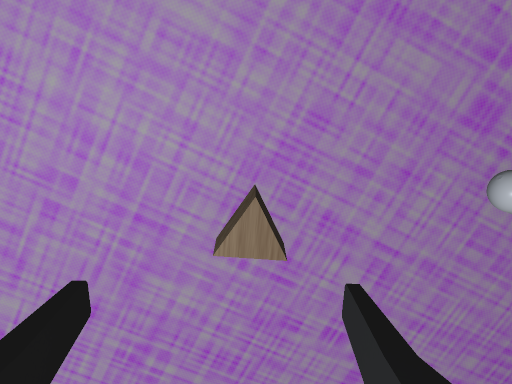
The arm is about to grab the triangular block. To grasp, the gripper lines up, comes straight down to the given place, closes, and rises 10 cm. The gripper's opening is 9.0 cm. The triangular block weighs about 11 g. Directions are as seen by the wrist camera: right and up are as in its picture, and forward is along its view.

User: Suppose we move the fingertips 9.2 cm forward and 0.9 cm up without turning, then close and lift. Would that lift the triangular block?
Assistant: Yes.
